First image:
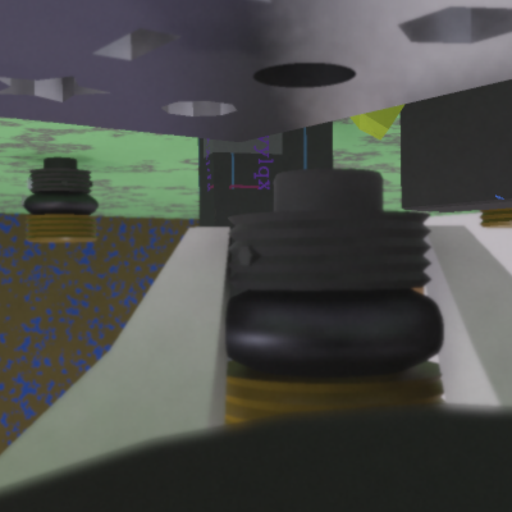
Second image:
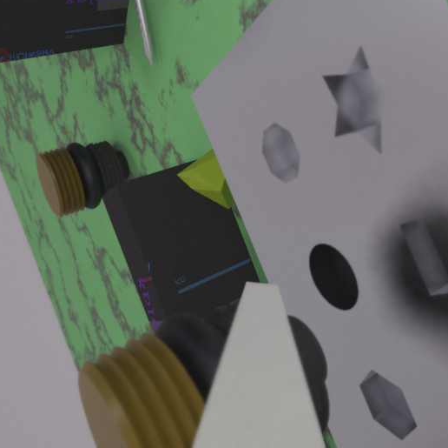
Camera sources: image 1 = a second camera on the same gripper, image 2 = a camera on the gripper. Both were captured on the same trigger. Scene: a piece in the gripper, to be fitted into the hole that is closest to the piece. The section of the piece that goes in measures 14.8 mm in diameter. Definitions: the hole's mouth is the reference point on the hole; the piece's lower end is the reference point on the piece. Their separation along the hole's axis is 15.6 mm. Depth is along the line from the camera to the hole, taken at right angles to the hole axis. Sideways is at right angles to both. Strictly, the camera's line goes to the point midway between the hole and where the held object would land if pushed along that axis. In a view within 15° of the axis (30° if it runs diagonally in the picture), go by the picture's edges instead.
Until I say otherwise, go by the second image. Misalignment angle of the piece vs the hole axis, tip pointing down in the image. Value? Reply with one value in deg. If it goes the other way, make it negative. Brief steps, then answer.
Tip at [301, 350]
30 mm back along its center line: [159, 437]
If it were straight, that would be at [158, 437]
The difference has a component of 0.0 px up in the image
At about 6.61 px/mm, that's 0.0 / 6.61 = 0.0 mm
Its tail end leans asin(0.0 / 30) = 0° that way
Answer: 0
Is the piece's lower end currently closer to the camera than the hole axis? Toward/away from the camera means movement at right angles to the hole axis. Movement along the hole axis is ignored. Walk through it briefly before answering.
The second image: tip at [301, 350], hole at [332, 277]
The first image: tip at [328, 174], hole at [304, 76]
Let g be the gap along the axis, d the offset away from the second image's camera, and s the offset downward in the second image
s ≈ 9.4 mm
In the second image it looks 11.7 mm out along the axis: 0.82 g + 0.57 d - 0.03 s = 11.7
In the first image it looks 3.0 mm across the axis (right is positive): 0.88 d + 0.47 s = 3.0
Solving: g = 15.7 mm, d = -1.6 mm
Answer: yes
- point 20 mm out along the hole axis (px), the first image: [306, 212]
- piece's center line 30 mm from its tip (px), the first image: [329, 395]
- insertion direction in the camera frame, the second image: [0.79, -0.29, 0.54]
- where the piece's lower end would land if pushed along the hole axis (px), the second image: [359, 315]
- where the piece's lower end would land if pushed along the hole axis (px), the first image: [326, 59]
